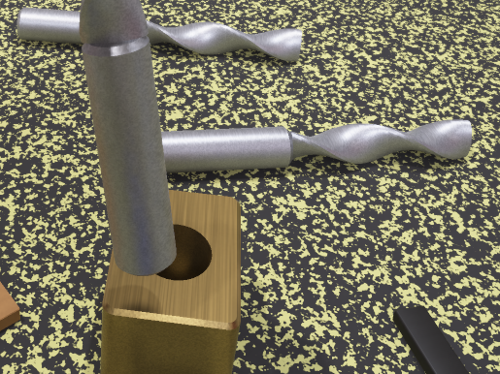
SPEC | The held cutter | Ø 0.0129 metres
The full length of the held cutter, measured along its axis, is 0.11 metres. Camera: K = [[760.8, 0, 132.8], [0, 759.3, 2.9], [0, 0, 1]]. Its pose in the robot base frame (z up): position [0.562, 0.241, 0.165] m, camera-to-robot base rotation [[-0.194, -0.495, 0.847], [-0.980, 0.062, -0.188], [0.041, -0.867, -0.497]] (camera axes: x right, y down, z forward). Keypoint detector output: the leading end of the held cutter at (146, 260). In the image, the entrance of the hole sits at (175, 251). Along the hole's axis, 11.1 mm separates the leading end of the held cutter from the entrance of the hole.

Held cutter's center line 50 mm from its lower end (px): (114, 35)
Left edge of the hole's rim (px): (140, 247)
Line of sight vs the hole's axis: 42°
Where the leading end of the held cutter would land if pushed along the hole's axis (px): (143, 296)
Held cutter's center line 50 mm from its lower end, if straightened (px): (160, 60)
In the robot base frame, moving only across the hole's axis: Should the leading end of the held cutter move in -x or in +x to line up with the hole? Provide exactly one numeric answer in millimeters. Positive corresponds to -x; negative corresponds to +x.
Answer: -11.0
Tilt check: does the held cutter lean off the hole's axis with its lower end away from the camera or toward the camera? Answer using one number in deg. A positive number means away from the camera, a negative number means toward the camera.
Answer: -12
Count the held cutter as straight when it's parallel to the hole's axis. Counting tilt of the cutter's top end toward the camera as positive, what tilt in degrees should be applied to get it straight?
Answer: 12°
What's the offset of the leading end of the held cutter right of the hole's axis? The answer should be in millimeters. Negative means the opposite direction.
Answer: -6.2
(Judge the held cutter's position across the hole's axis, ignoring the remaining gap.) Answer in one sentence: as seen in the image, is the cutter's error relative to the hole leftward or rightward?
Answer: Its error is leftward.
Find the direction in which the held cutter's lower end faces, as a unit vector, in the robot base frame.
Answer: [-0.25, -0.12, -0.96]
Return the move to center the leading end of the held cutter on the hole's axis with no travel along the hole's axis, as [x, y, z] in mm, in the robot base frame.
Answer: [11.0, -9.9, 0.0]
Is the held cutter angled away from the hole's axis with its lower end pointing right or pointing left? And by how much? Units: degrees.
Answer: Right, 11°
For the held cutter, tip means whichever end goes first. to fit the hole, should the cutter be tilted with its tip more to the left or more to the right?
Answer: left
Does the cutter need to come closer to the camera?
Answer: No.
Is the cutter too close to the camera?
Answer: Yes.
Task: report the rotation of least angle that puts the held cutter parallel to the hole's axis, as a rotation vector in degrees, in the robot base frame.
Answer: [7, -14, 0]
